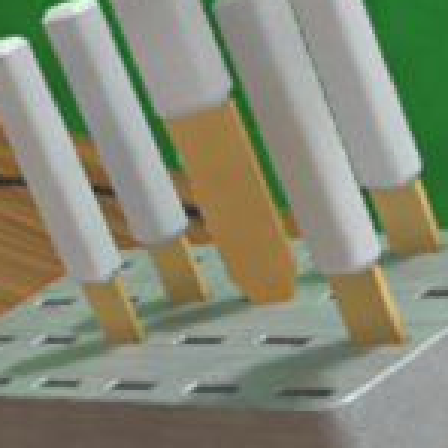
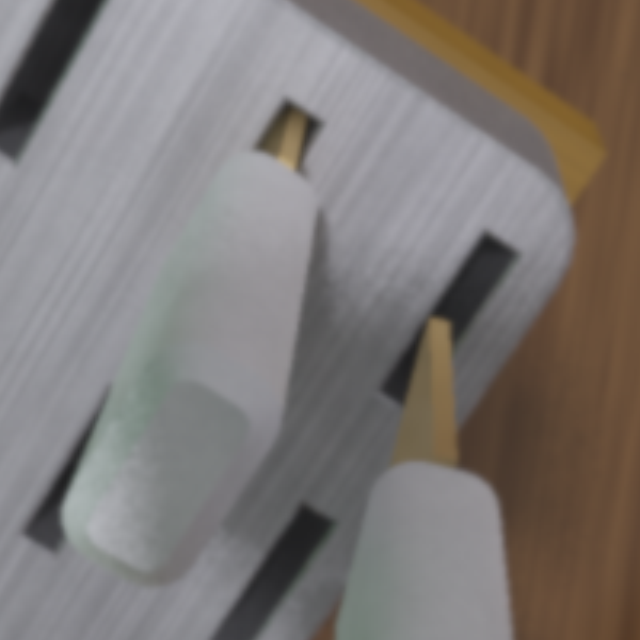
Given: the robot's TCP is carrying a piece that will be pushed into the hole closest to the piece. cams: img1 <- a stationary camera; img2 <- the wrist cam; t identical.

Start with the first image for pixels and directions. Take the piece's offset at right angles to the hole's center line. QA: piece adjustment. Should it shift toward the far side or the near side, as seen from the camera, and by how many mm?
Near side, 3 mm

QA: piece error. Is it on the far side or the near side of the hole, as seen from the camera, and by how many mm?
Far side, 3 mm

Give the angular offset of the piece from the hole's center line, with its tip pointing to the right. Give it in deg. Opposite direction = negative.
0.0

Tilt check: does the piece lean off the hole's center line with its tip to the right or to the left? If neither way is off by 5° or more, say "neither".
neither

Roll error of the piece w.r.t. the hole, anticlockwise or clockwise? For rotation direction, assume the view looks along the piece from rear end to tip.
Anticlockwise

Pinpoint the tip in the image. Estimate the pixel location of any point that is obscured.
(275, 302)

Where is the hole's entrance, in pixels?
(305, 391)

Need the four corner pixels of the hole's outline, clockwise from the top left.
(272, 394), (284, 385), (340, 387), (327, 396)

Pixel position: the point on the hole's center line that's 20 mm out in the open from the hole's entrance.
(273, 312)

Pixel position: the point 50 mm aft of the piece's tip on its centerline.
(192, 94)

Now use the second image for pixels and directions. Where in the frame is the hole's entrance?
(446, 325)

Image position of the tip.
(414, 386)

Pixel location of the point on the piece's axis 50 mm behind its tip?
(416, 580)

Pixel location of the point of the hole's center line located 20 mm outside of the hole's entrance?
(449, 380)

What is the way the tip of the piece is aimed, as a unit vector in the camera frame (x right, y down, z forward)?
[0.02, -0.47, 0.88]

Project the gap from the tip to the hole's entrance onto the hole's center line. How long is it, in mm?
21 mm

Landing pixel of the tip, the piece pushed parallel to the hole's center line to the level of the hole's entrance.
(414, 326)

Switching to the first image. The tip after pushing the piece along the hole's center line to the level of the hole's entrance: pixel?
(308, 385)
